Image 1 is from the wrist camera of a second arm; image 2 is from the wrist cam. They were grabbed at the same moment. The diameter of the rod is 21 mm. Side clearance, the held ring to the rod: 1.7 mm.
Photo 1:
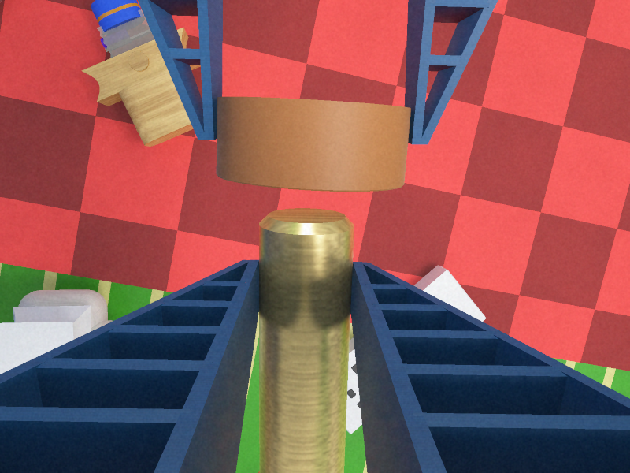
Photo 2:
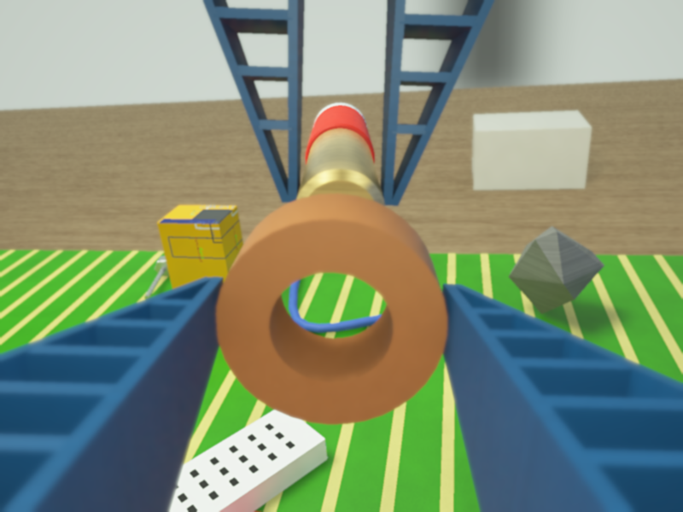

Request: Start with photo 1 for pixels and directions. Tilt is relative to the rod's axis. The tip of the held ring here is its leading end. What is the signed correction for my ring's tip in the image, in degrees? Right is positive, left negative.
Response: 1.9°

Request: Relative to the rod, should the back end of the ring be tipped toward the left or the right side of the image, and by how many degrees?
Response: Toward the left side, 1.9 degrees

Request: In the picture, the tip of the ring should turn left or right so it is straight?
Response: right

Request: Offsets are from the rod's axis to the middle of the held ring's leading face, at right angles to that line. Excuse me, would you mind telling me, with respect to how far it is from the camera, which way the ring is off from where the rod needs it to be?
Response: Too far from the camera

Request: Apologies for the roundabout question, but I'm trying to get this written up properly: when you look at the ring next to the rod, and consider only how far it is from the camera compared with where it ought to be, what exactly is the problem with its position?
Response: It's too far from the camera

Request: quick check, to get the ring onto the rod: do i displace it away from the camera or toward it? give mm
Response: toward the camera, 15.6 mm

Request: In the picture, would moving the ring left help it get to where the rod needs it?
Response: Yes
